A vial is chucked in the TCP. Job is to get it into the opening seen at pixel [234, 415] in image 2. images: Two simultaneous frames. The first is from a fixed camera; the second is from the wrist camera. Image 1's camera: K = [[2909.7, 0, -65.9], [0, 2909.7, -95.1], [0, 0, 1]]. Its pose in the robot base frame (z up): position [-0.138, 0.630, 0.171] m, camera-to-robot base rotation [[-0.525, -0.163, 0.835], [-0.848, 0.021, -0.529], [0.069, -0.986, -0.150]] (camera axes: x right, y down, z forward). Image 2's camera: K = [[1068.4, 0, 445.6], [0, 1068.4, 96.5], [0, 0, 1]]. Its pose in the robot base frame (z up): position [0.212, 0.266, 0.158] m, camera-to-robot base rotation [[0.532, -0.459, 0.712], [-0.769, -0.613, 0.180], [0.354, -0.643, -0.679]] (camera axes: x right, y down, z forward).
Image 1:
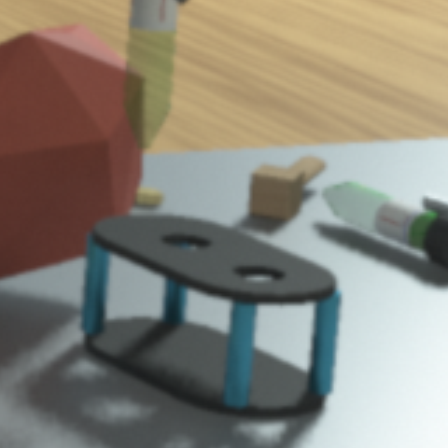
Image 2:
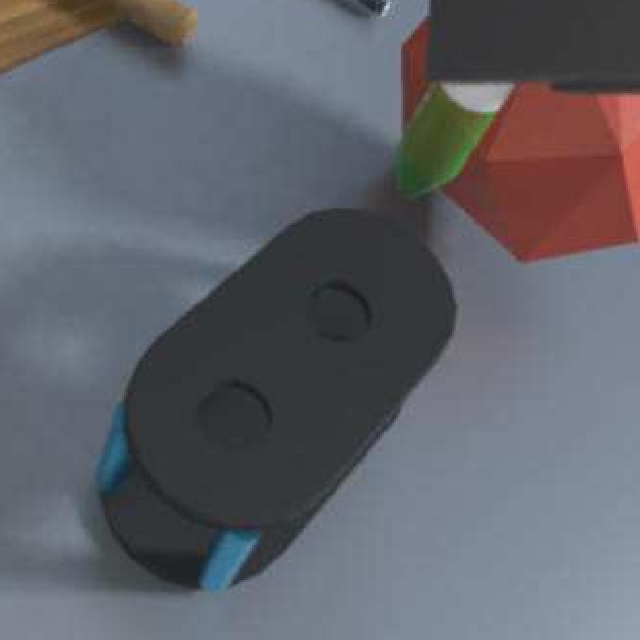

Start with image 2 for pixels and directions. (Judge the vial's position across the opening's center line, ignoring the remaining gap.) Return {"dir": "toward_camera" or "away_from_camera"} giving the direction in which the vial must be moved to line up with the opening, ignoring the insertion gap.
{"dir": "toward_camera"}
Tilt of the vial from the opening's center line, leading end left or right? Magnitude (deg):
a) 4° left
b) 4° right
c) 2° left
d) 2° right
c
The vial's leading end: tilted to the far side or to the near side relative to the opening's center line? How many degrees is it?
near side, 2°
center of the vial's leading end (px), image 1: (144, 147)
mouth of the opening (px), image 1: (259, 272)
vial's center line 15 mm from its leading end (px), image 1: (149, 73)
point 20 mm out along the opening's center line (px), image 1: (268, 170)
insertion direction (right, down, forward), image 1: [-0.07, 0.99, 0.15]
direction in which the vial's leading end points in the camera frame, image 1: [-0.06, 0.99, 0.10]
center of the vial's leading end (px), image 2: (405, 192)
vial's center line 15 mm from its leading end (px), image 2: (445, 128)
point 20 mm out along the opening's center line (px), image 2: (270, 342)
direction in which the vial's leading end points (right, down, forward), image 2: [-0.39, 0.65, 0.65]
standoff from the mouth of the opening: 16 mm
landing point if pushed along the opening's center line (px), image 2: (372, 252)
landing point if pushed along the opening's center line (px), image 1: (137, 226)
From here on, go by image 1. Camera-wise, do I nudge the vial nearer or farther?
nearer
